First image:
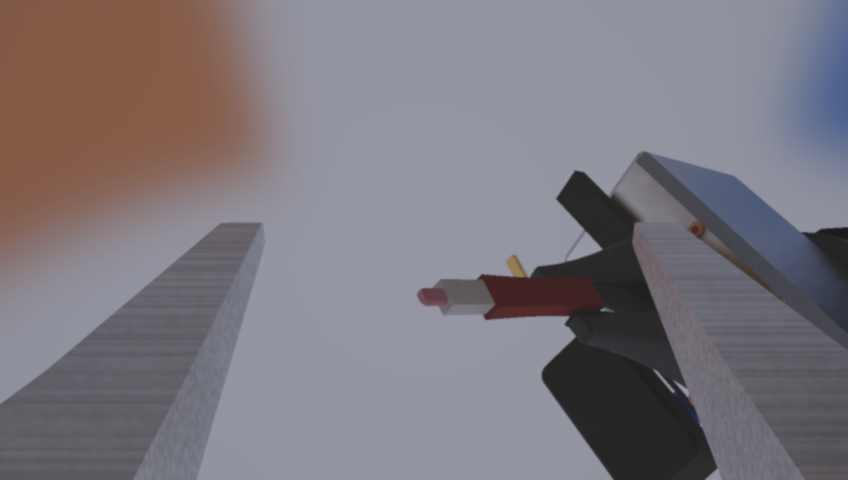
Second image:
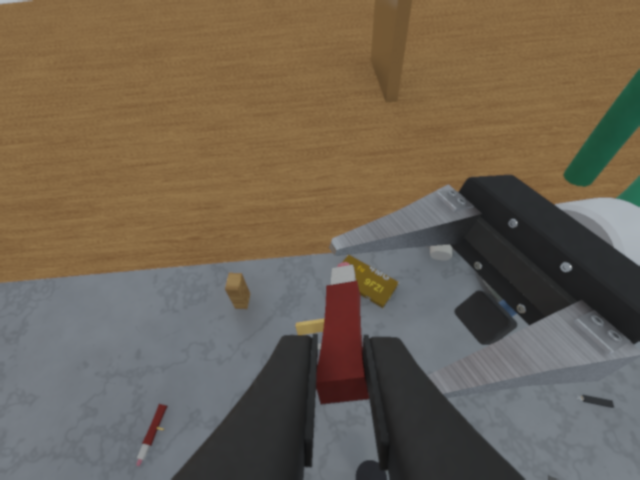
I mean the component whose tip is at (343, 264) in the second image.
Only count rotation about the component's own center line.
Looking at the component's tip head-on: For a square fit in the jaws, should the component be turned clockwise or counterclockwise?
Counterclockwise

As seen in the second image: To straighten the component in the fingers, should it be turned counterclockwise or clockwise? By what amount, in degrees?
12.4° clockwise

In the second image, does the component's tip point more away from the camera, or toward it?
Away
